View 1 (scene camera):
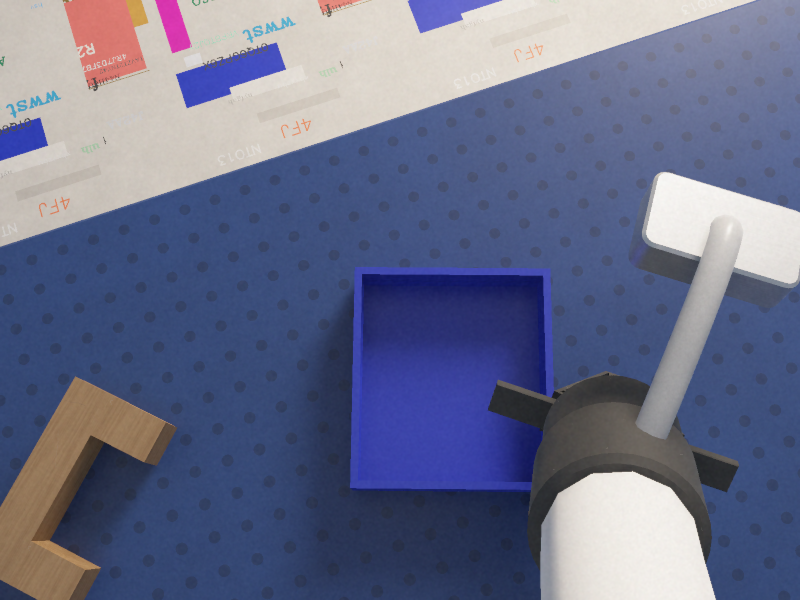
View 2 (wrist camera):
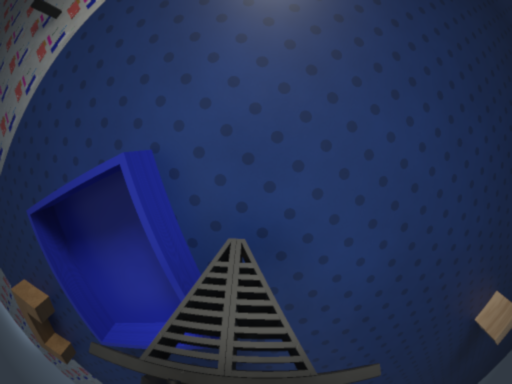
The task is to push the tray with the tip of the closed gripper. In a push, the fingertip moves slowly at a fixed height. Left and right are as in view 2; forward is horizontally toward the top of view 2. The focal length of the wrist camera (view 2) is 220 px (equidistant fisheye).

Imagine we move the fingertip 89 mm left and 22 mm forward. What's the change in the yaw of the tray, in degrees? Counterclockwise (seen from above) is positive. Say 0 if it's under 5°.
33

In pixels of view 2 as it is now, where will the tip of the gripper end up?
(91, 202)

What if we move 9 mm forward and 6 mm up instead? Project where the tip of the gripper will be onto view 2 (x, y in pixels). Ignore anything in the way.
(235, 235)

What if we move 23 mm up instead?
(232, 272)

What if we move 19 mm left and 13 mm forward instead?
(199, 222)

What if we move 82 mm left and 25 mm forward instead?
(98, 197)
